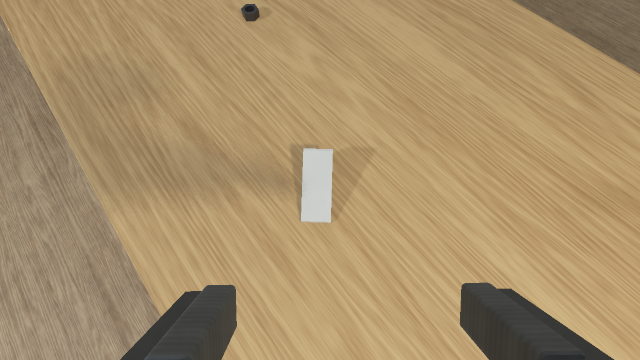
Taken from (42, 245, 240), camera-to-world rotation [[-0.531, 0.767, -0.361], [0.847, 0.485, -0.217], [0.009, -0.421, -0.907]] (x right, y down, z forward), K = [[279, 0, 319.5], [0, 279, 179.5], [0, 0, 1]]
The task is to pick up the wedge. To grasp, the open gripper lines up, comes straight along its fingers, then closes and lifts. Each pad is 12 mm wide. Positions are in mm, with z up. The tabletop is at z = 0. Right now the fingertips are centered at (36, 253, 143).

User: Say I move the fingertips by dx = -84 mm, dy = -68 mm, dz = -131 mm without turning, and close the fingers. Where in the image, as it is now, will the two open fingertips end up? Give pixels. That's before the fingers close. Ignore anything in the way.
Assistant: (274, 177) and (353, 177)

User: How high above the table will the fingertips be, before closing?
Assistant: 12 mm

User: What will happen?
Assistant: It's held firmly, and lifts cleanly.

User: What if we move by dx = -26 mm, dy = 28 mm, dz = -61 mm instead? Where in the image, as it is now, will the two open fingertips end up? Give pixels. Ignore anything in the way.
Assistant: (340, 293) and (474, 292)
